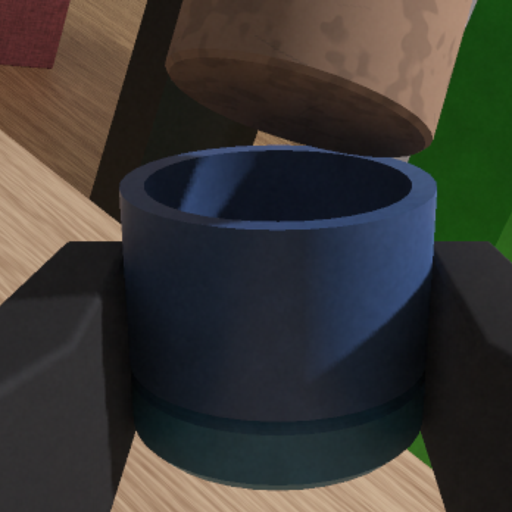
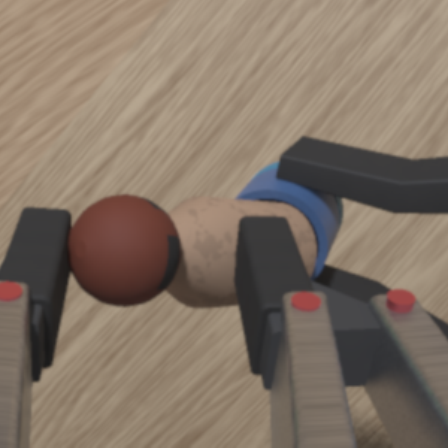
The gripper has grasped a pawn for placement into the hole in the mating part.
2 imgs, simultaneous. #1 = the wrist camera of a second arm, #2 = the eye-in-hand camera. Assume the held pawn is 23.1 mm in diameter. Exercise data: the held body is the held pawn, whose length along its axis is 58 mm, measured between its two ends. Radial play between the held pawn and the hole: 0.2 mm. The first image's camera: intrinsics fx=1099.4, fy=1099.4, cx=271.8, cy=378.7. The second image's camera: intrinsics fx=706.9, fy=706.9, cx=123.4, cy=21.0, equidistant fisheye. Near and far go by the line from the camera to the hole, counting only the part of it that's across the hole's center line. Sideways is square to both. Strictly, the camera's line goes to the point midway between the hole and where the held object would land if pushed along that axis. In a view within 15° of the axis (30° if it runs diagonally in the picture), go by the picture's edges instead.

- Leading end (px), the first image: (296, 111)
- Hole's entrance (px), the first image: (277, 182)
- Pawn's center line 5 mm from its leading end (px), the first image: (313, 54)
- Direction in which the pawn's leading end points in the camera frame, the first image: [-0.27, 0.96, -0.01]
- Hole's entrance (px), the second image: (271, 243)
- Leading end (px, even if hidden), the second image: (274, 252)
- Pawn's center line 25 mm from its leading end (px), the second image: (205, 252)
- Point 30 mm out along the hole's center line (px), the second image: (232, 302)
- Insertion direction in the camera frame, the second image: [0.44, -0.13, 0.89]
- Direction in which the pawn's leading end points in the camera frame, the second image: [0.72, 0.24, 0.65]
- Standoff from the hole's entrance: 6.6 mm
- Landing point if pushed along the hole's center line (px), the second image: (282, 240)
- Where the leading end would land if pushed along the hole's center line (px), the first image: (296, 189)
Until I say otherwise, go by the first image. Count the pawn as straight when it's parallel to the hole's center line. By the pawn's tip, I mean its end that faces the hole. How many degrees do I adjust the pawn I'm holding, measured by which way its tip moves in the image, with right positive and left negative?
16°
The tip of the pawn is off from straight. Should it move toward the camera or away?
away
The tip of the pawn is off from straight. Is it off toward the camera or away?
toward
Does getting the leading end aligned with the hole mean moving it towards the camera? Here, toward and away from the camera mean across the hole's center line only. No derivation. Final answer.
No
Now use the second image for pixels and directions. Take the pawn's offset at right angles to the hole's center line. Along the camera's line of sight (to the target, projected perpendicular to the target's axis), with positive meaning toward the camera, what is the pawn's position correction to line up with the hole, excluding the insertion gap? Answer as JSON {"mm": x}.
{"mm": -2.2}
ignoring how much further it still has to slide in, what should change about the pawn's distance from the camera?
make it farther
